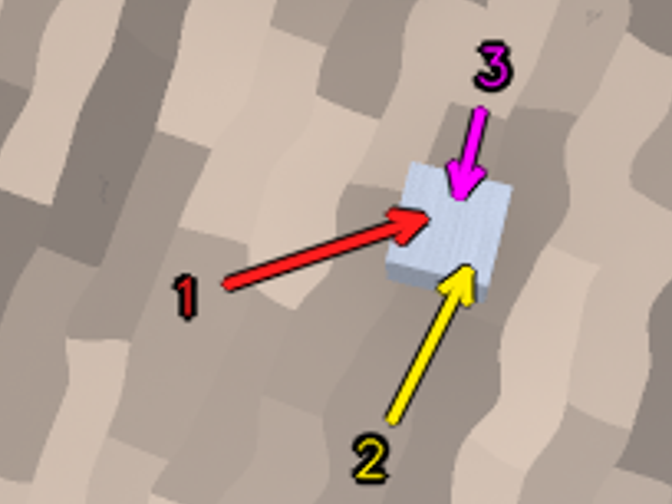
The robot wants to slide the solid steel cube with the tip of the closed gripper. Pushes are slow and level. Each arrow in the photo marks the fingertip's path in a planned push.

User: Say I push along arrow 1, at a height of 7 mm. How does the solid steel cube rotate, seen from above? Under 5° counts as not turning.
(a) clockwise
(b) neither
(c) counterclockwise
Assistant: a
